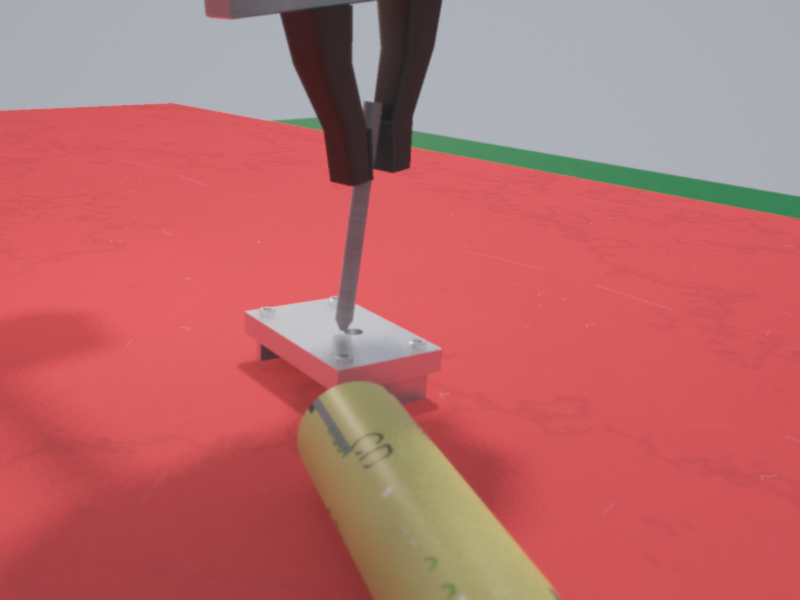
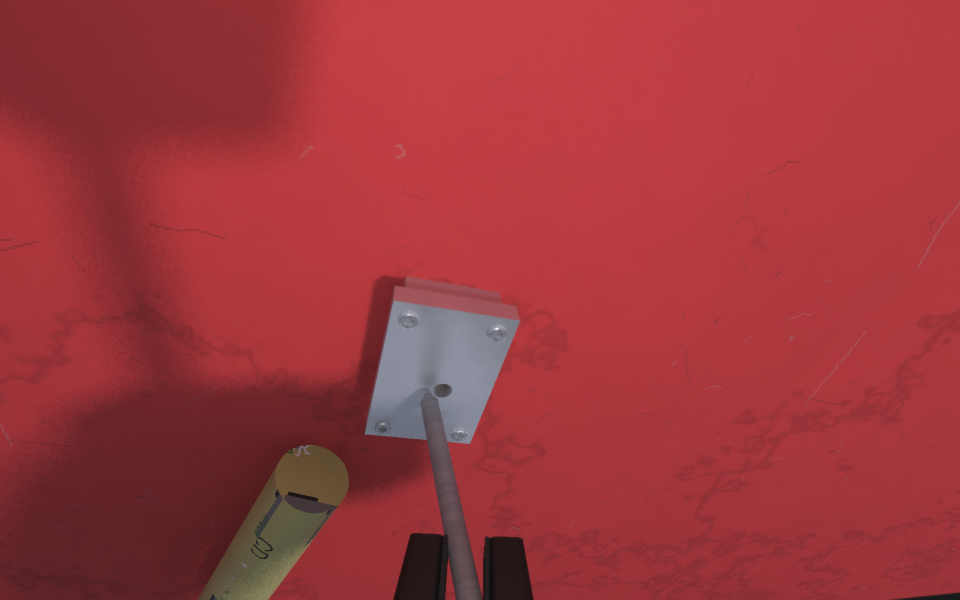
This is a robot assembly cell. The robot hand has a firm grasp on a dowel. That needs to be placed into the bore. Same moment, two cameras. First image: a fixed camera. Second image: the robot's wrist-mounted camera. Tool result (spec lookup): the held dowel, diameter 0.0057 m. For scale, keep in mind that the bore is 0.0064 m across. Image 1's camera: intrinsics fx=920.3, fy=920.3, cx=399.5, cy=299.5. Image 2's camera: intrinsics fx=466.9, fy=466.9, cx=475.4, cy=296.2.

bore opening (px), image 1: [353, 331]
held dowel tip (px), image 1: [342, 330]
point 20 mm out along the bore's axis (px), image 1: [356, 271]
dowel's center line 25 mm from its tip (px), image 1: [353, 252]
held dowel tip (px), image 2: [427, 394]
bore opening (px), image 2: [442, 390]
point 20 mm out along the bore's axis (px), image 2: [445, 441]
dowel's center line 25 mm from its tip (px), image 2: [440, 459]
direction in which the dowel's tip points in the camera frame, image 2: [-0.23, -0.56, 0.79]
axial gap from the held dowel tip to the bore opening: 1.6 mm
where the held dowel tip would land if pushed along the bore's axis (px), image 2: [427, 391]
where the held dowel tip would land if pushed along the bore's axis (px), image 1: [342, 334]
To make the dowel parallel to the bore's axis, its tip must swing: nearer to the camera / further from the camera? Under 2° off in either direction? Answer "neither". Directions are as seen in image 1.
further
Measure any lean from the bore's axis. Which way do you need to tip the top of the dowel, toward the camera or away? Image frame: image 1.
toward
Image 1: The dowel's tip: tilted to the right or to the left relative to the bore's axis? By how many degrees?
left, 5.0°
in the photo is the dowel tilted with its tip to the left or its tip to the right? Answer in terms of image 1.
left
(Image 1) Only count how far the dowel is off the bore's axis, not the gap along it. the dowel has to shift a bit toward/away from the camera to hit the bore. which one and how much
away, 3.4 mm
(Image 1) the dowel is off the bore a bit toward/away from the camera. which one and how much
toward, 3.4 mm
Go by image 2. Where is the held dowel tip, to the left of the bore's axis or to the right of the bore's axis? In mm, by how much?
left, 4.8 mm
